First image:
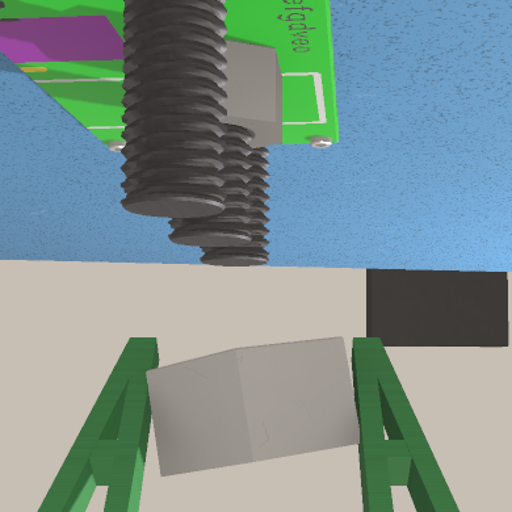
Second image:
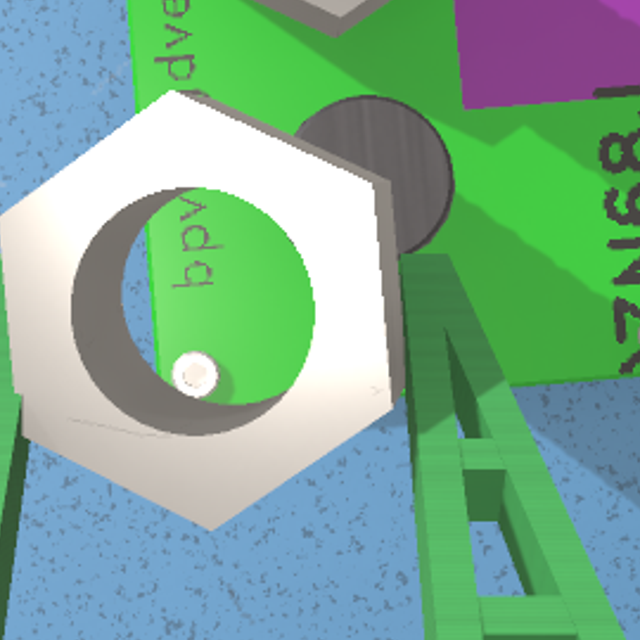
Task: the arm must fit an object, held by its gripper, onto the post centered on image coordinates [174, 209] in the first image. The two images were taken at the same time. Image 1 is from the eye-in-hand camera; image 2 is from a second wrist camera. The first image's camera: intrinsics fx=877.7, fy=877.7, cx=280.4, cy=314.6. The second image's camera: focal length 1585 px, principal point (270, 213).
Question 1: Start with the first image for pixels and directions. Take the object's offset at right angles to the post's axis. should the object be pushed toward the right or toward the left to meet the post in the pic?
toward the left
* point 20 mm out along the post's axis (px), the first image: (173, 316)
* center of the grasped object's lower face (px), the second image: (229, 294)
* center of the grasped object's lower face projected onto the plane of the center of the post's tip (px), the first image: (251, 195)
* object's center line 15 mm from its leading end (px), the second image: (196, 309)
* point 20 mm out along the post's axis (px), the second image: (380, 164)
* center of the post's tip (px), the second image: (368, 179)
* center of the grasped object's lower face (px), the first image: (250, 358)
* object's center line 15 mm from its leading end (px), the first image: (265, 446)
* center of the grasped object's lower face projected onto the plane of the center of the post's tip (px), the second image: (236, 294)

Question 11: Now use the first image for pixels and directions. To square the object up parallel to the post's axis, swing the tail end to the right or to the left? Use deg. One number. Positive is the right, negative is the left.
-9

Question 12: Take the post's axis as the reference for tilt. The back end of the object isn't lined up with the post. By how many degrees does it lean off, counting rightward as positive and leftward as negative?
+9°

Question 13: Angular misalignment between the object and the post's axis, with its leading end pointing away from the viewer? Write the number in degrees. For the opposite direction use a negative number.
+6
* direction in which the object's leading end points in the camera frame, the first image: [-0.16, -0.98, 0.15]

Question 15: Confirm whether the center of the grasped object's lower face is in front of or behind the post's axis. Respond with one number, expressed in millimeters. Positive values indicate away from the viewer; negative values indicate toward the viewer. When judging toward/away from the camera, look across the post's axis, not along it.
-14.0

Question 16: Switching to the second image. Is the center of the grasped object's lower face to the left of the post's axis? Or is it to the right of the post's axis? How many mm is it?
left, 14.8 mm

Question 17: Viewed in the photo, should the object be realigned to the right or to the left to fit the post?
Right

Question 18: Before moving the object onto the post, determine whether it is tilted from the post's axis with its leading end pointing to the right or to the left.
right

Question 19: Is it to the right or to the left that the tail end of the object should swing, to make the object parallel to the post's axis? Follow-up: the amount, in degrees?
right, 9°
